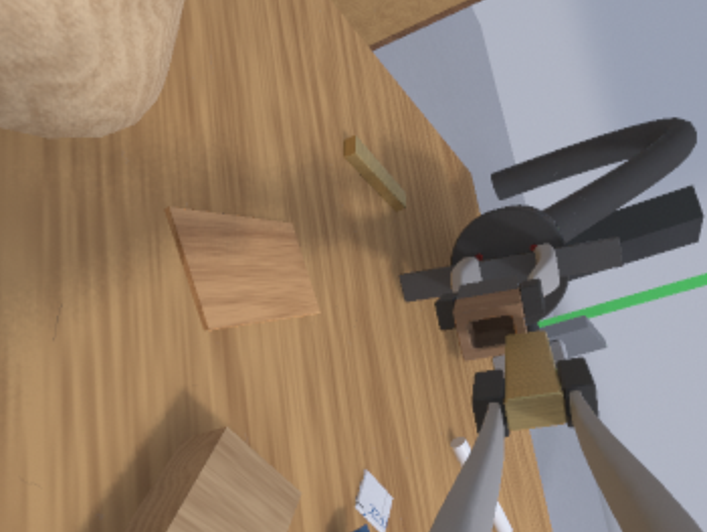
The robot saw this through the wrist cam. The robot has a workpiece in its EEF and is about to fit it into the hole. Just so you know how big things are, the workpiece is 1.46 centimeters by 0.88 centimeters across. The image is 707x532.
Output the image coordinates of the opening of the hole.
x=491, y=332

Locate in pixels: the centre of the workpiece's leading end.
x=527, y=344

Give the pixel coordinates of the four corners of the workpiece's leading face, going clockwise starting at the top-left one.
x=506, y=336, x=545, y=330, x=547, y=352, x=509, y=357

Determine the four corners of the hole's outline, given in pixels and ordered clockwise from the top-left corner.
x=466, y=322, x=511, y=314, x=516, y=342, x=472, y=350

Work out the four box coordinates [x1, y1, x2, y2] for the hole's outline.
[466, 314, 516, 350]

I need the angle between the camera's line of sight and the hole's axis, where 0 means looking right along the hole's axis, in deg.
21

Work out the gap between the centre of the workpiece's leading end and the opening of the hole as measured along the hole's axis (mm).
5.3

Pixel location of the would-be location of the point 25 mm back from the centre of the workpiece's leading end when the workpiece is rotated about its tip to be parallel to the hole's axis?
x=532, y=375

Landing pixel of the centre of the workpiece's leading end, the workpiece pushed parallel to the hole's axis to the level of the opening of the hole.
x=526, y=338

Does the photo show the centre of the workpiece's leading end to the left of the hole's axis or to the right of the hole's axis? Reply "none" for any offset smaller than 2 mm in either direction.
right

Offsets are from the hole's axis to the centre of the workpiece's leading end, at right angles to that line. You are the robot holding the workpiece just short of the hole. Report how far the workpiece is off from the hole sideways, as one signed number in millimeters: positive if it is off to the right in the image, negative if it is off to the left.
+12.4 mm

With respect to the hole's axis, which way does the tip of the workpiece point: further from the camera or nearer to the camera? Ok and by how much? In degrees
6° further

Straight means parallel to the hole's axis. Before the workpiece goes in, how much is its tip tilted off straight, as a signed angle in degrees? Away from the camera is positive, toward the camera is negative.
+6°

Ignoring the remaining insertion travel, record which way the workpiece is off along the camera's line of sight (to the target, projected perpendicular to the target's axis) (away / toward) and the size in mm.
Away, 3.3 mm

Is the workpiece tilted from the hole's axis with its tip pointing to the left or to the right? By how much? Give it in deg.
1° right

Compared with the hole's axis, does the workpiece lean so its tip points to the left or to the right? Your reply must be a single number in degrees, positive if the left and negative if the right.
-1
